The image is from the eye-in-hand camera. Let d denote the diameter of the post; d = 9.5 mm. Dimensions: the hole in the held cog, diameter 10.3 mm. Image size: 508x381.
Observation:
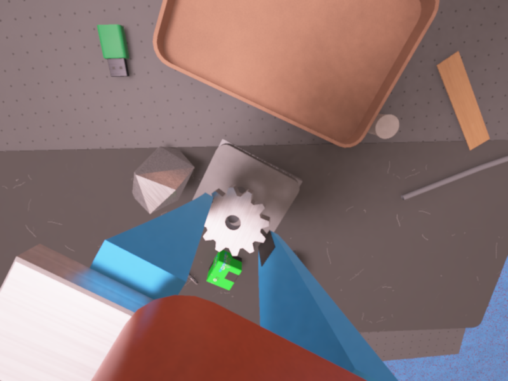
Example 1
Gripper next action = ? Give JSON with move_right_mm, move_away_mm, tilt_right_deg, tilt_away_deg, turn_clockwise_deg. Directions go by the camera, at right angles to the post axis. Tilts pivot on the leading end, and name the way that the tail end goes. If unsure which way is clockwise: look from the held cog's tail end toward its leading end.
{"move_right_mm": -2.4, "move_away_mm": 1.7, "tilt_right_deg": 7, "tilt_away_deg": 2, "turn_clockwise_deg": 0}
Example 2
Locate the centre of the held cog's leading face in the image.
x=235, y=218
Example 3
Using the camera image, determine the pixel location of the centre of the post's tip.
x=232, y=216
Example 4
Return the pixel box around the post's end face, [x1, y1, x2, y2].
[225, 210, 239, 223]
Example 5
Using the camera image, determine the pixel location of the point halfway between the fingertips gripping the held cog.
x=236, y=222
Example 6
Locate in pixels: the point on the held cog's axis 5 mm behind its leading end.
x=233, y=221
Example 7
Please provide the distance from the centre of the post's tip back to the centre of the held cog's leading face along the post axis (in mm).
4.7 mm
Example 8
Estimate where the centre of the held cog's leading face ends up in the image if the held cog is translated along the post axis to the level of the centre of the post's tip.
x=236, y=215
